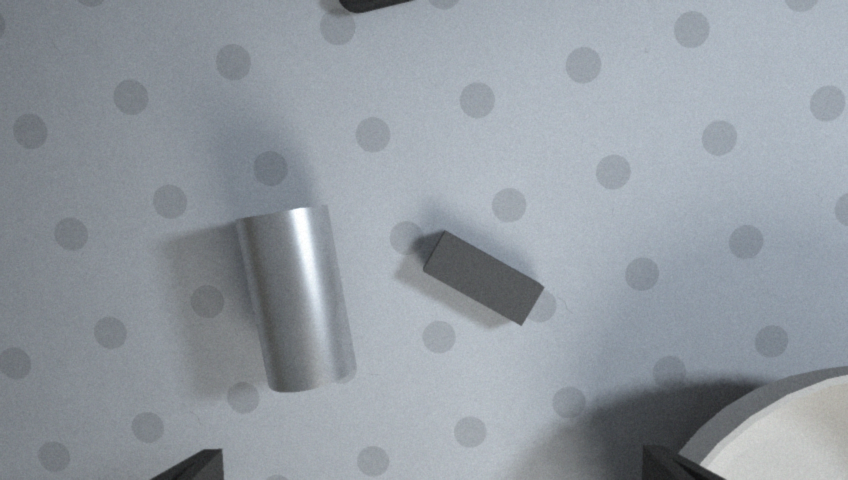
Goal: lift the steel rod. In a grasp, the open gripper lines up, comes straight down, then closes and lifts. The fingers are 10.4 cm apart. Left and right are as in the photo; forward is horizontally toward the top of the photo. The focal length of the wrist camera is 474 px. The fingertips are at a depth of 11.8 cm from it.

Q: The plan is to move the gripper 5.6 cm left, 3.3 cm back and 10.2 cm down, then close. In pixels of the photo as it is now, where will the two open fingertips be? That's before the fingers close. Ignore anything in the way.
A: [200, 406] and [421, 404]

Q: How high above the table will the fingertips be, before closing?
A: 1.2 cm

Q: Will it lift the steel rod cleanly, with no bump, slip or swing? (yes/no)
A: no

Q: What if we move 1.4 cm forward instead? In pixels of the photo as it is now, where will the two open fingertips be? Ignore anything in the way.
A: [221, 412] and [645, 408]
